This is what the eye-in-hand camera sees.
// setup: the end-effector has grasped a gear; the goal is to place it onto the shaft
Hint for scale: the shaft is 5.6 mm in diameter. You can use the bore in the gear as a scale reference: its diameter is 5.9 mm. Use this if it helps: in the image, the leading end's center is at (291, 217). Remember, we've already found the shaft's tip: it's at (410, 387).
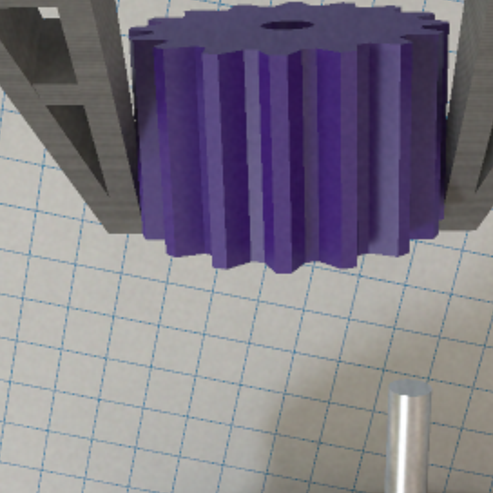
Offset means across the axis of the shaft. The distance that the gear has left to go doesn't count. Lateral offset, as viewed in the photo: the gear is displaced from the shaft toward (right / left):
Left
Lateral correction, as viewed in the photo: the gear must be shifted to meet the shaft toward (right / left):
Right
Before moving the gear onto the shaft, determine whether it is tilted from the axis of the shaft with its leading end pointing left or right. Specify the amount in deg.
2° right
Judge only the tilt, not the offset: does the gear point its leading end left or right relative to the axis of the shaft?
right
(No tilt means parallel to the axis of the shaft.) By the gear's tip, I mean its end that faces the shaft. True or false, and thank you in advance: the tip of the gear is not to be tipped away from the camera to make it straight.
True
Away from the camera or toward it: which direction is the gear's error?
Toward the camera.
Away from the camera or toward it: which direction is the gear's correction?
Away from the camera.
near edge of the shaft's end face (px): (411, 396)
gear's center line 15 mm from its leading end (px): (288, 90)
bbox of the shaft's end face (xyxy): [388, 379, 432, 396]
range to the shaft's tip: 15.1 cm
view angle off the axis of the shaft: 67°
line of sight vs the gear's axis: 71°
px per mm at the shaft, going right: 7.8
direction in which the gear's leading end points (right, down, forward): [0.03, 0.94, 0.34]
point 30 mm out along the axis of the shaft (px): (419, 161)
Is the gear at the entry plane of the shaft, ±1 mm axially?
no
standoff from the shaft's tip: 25.5 mm
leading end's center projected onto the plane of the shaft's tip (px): (289, 420)
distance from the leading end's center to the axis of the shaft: 18.7 mm
